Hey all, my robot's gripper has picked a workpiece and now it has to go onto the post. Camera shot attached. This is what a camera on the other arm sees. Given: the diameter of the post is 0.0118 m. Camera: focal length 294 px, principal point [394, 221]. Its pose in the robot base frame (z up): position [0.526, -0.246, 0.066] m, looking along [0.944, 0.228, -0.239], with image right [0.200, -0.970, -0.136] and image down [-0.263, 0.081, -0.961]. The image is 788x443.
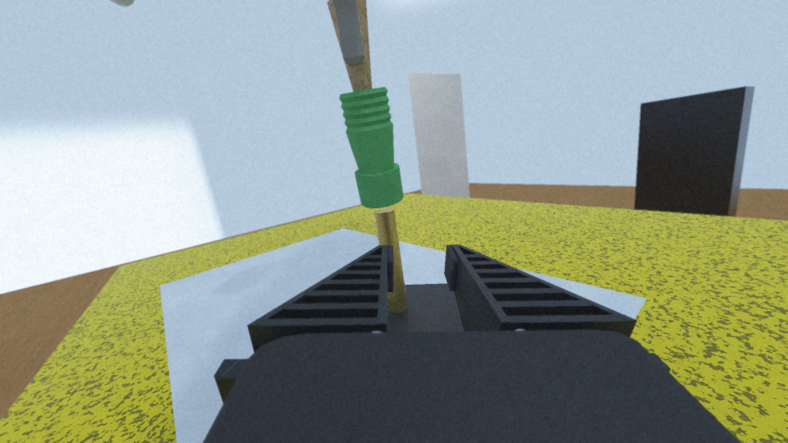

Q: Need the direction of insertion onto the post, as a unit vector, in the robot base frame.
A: [0.00, 0.00, -1.00]
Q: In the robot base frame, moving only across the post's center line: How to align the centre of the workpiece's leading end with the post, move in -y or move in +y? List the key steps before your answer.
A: Move right ≈ 0.0 mm, along [0.26, -0.96, 0.00]
Move away from the camera ≈ 10.9 mm, along [0.96, 0.26, 0.00]
y: 0.0 × -0.96 + 10.9 × 0.26 = 2.8 mm
Answer: +y
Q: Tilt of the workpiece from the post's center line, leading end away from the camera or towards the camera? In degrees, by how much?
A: Away, 11°
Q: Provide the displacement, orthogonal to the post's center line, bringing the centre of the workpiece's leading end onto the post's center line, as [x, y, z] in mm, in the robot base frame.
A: [10.5, 2.9, 0.0]
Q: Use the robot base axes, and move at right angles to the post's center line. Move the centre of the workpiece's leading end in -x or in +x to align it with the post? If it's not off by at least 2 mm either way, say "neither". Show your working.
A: Move right ≈ 0.0 mm, along [0.26, -0.96, 0.00]
Move away from the camera ≈ 10.9 mm, along [0.96, 0.26, 0.00]
x: 0.0 × 0.26 + 10.9 × 0.96 = 10.5 mm
Answer: +x
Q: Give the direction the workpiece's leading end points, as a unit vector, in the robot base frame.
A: [0.19, 0.02, -0.98]
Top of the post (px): [383, 210]
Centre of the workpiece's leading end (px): [382, 199]
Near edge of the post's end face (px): [384, 212]
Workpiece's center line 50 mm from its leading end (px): [364, 97]
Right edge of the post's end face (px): [394, 209]
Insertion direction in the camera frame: [0.14, 0.96, 0.24]
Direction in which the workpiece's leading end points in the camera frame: [0.15, 0.90, 0.42]
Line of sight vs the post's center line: 79°
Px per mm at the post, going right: 1.8
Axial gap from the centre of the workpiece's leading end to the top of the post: 8.1 mm
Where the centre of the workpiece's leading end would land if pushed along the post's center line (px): [384, 214]
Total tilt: 11°
